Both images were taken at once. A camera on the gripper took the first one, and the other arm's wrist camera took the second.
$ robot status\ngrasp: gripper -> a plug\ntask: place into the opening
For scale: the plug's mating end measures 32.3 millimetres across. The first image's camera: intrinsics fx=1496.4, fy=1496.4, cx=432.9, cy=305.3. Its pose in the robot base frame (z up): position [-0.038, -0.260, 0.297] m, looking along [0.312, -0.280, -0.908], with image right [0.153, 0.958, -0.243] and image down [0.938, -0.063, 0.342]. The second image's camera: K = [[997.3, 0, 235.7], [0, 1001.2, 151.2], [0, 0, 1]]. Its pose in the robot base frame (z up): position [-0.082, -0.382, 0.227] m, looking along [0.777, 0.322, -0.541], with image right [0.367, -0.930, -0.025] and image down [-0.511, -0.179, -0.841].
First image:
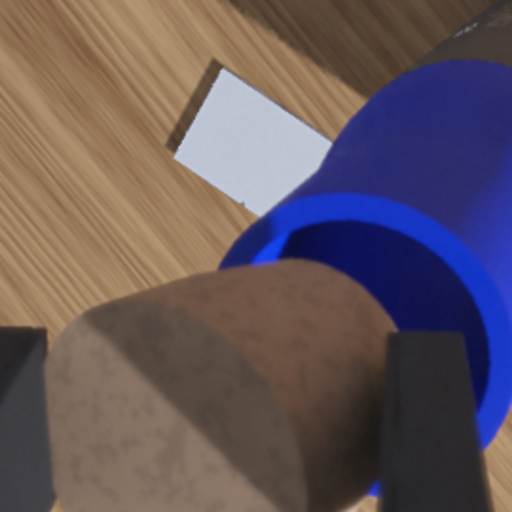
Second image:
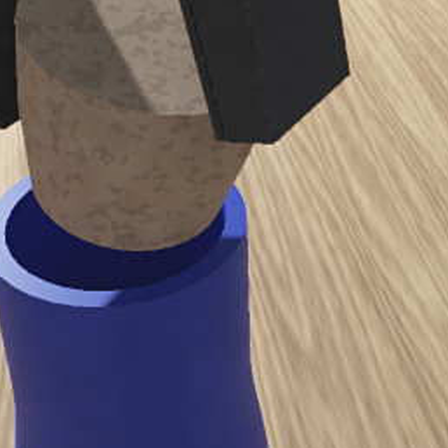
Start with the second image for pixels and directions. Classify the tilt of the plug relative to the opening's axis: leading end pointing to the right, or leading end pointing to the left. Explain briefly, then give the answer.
Leading end at [128, 178]
20 mm back along its center line: [147, 67]
If it were straight, that would be at [115, 53]
The difference has a component of 29.0 px to the right
At about 7.65 px/mm, that's 29.0 / 7.65 = 3.8 mm
Its tail end leans asin(3.8 / 20) = 11° that way, so its leading end points to the left
Answer: Left
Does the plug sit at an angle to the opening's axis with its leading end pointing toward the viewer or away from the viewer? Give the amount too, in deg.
11 degrees away
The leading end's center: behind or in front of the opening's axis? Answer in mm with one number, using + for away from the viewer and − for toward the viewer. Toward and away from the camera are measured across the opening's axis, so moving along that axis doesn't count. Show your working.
The second image: leading end at [128, 178], opening at [116, 218]
The first image: leading end at [311, 374], opening at [356, 350]
Let g be the gap along the axis, d the offset away from the second image's camera, and s the offset to the right in the second image
s ≈ 2.4 mm
In the second image it looks 5.5 mm out along the axis: 0.81 g + 0.59 d - 0.01 s = 5.5
In the first image it looks -2.4 mm across the axis (right is positive): 0.97 d - 0.25 s = -2.4
Solving: g = 8.2 mm, d = -1.9 mm
Answer: -1.9
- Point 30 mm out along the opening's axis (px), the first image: [271, 459]
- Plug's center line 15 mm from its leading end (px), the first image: [233, 420]
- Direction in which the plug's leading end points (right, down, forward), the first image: [0.49, -0.29, 0.82]
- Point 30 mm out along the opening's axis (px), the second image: [95, 35]
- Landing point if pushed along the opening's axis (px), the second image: [133, 224]
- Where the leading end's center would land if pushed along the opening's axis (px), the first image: [332, 348]
